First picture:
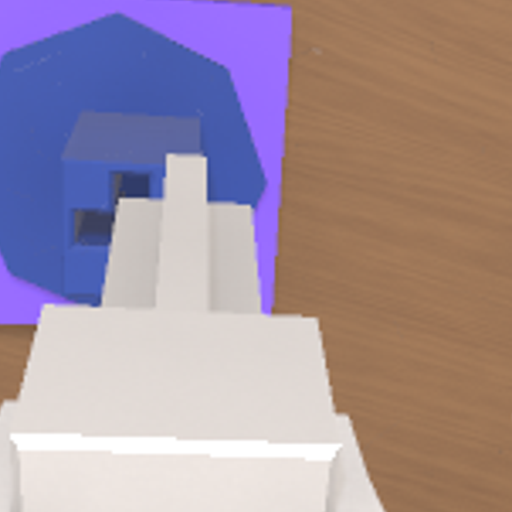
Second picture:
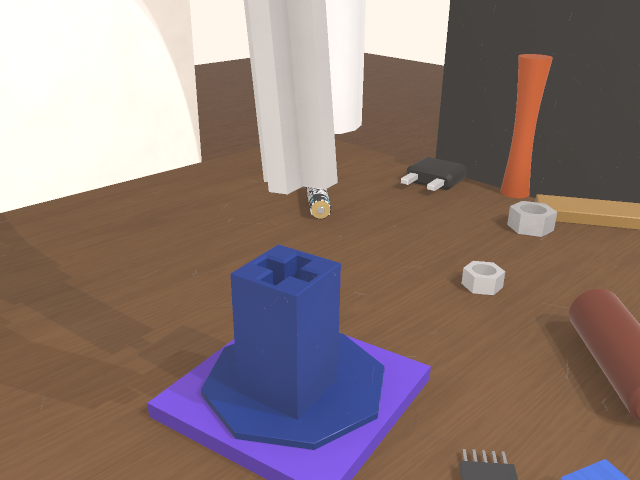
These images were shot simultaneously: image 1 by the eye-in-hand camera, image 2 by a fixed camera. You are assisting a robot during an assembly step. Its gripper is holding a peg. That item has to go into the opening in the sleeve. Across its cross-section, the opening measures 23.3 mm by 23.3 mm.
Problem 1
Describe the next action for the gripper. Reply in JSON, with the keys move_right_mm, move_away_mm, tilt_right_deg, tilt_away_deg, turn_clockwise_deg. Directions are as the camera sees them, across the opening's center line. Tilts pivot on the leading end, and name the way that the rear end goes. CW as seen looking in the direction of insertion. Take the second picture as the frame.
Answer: {"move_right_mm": -4.8, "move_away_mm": 16.9, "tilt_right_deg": 5, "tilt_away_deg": -4, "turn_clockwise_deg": 0}
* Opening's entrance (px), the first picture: (130, 232)
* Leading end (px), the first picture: (185, 219)
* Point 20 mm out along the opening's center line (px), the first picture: (125, 260)
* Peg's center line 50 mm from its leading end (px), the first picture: (180, 349)
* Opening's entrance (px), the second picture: (286, 267)
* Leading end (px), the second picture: (300, 182)
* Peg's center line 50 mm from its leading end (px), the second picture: (284, 10)
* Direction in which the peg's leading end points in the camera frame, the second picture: [0.07, 0.93, 0.37]
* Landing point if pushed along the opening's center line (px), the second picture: (300, 291)
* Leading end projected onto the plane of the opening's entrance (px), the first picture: (185, 169)
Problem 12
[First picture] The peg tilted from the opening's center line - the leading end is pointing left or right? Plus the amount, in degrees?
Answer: Right, 0.8 degrees
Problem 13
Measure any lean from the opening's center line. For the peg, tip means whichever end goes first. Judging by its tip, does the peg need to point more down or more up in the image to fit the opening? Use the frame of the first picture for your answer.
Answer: down
